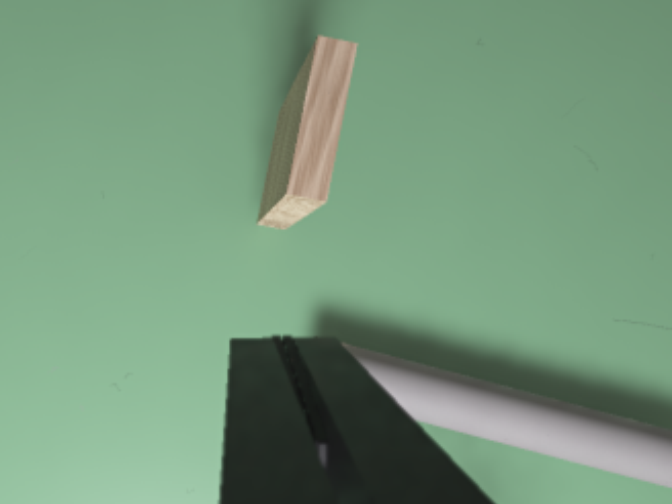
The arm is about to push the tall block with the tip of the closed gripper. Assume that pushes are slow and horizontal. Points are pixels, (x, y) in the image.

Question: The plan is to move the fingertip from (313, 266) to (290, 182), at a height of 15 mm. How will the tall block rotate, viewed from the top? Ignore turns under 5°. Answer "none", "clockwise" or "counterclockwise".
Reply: clockwise
